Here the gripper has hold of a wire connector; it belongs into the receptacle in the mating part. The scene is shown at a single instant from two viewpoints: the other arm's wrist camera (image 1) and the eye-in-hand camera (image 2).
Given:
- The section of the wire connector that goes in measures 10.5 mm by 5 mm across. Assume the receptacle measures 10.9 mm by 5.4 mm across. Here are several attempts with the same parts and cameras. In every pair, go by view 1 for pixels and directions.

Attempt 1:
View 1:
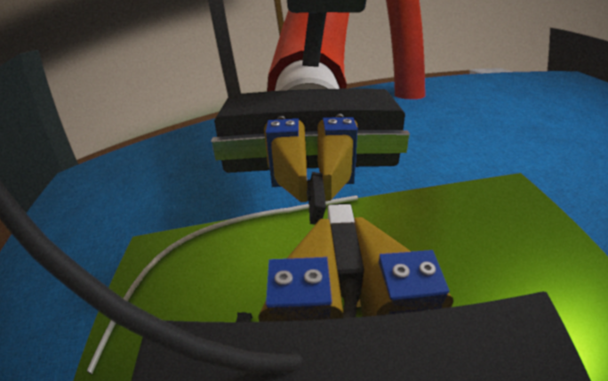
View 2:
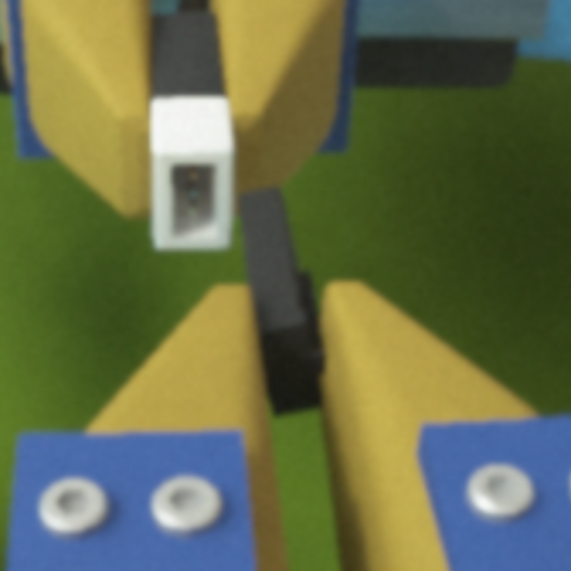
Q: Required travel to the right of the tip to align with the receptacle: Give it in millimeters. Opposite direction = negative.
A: 8.5
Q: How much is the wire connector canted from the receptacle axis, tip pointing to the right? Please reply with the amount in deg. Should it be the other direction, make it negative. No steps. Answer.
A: 0

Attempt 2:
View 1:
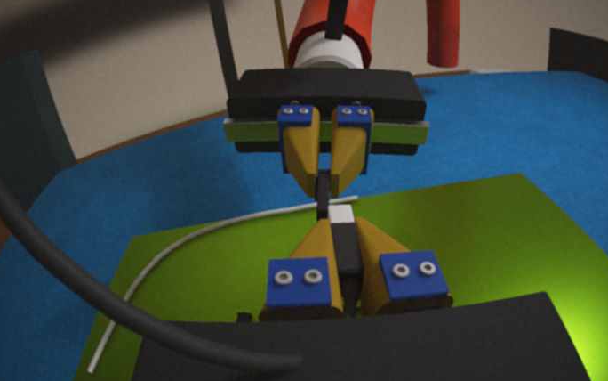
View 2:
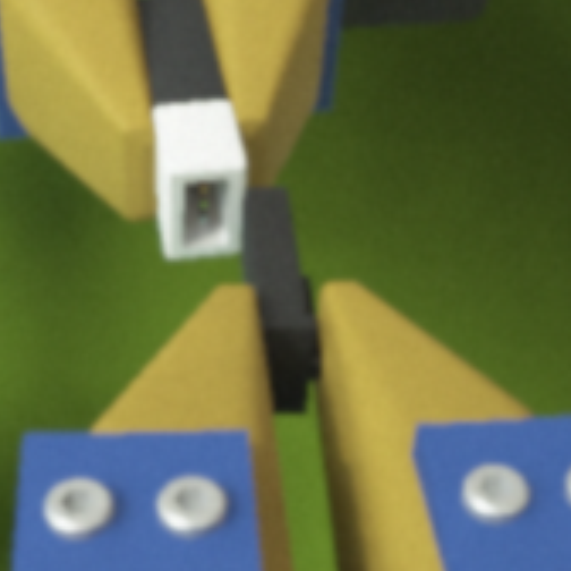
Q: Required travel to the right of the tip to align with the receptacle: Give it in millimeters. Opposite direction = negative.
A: 6.7
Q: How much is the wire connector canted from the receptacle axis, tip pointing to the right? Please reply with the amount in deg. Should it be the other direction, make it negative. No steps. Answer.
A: -7
